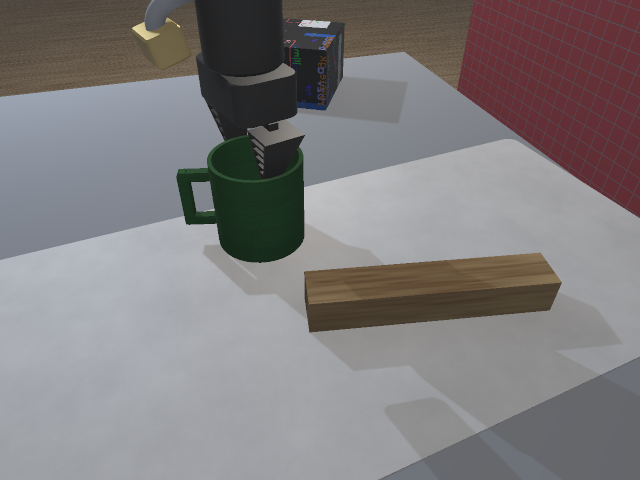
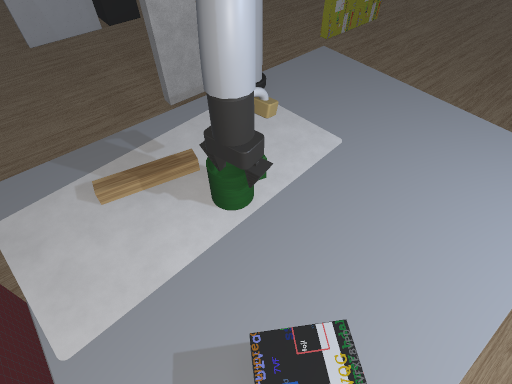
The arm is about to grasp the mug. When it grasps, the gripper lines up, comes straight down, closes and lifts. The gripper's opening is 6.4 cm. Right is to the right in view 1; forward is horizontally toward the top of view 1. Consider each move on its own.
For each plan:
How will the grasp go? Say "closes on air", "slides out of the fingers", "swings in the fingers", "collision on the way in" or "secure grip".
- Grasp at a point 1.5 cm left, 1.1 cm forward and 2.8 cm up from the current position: closes on air
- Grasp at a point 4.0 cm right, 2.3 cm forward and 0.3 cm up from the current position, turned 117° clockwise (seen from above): collision on the way in
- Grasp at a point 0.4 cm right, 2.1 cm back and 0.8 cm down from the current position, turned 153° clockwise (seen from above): collision on the way in
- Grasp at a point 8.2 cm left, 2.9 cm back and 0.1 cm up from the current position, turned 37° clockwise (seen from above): closes on air
